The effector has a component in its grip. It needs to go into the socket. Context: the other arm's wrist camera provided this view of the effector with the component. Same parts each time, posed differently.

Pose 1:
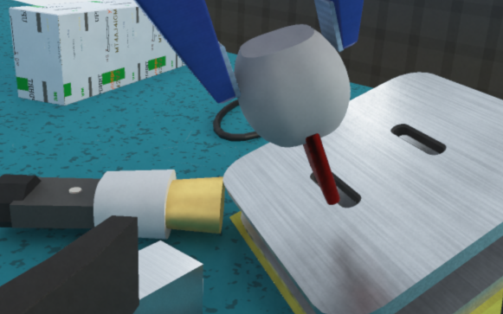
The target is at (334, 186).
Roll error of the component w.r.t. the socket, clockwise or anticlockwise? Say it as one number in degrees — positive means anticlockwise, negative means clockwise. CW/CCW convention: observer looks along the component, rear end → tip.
-14
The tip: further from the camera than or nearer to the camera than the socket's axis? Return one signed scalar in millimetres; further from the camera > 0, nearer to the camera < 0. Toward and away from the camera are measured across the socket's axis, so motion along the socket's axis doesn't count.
-19.8
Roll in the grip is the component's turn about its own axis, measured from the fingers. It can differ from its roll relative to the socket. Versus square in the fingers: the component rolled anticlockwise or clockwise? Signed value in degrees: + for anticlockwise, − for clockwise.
-14
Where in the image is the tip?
(324, 183)

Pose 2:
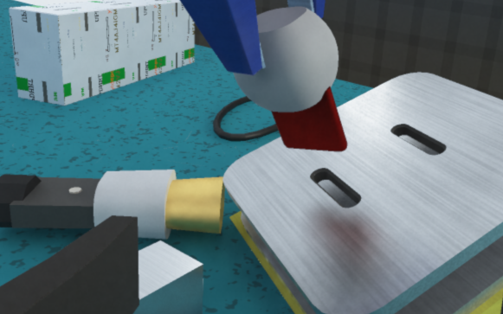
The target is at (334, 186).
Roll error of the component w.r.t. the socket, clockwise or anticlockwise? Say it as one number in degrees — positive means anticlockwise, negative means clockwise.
+32
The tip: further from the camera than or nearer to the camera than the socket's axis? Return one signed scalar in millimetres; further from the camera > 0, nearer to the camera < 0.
+4.3
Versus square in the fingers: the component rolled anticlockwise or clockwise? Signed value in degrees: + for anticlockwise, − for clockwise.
0
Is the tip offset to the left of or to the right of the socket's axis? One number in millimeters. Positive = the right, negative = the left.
-1.8
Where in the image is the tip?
(315, 146)

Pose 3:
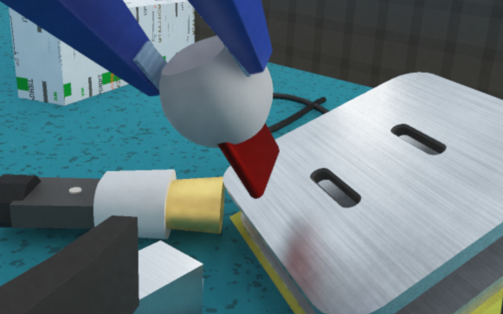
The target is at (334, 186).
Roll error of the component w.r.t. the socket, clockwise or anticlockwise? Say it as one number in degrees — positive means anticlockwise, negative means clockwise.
-40
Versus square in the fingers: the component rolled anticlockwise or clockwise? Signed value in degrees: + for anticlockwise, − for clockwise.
+6
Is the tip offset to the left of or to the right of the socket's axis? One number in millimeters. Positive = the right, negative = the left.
-20.5
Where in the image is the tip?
(266, 172)

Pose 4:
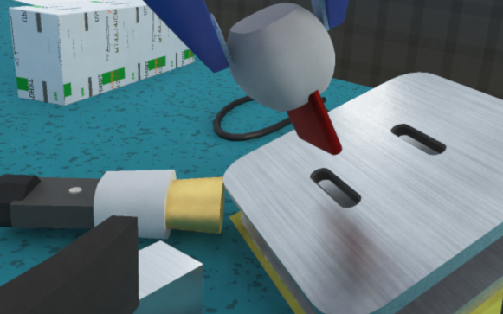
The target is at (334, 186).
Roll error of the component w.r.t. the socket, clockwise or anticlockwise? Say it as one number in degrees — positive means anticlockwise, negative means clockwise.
+6
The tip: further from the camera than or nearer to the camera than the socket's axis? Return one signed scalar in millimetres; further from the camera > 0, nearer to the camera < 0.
+2.5
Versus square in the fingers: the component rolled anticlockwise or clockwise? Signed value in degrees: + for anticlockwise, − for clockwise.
+14
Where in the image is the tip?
(319, 143)

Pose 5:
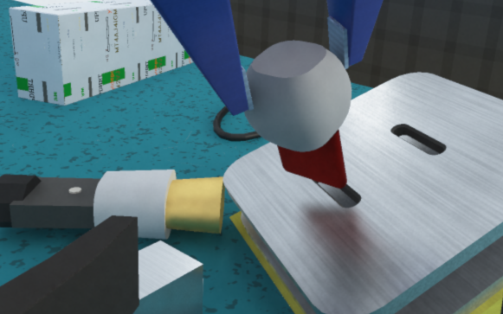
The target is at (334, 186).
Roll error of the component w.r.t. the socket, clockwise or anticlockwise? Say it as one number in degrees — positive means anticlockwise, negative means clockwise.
+27
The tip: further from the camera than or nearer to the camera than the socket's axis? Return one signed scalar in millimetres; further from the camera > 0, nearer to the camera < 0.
-0.8
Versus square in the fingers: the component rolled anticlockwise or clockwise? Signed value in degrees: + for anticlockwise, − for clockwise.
+27
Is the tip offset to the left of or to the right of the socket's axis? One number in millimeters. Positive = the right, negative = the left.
-5.5
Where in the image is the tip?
(314, 176)

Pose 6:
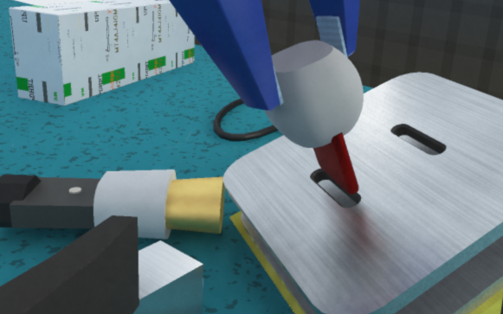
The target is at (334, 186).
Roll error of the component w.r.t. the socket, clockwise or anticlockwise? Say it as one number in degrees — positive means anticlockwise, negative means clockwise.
-2
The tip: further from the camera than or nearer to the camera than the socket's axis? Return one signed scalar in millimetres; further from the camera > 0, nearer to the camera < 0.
-1.6
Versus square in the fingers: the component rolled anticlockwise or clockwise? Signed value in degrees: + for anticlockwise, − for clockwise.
-25
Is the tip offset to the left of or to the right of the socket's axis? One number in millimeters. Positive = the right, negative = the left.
+2.5
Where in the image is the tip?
(338, 177)

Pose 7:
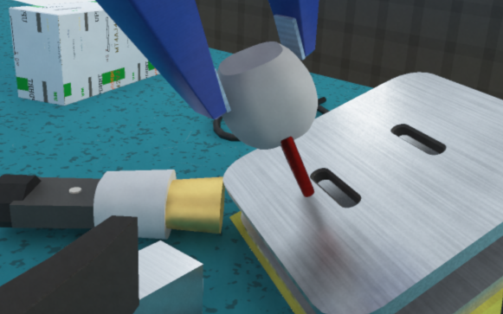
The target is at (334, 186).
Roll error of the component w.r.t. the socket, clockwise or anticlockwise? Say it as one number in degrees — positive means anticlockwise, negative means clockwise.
-12
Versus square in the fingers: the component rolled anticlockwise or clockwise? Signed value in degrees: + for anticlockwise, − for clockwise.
-30
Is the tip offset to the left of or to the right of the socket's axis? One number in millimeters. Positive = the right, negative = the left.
-10.1
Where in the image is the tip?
(301, 177)

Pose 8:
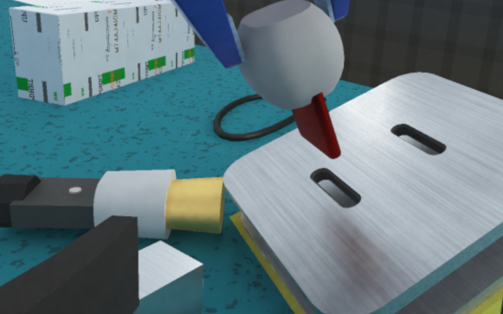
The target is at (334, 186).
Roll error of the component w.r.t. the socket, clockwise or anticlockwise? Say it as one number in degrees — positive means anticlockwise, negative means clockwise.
0
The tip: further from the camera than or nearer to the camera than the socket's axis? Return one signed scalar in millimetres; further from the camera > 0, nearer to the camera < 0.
0.0
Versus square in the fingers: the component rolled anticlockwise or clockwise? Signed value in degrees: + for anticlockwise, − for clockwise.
0
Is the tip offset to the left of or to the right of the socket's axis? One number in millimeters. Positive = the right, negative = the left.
0.0
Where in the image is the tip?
(320, 144)
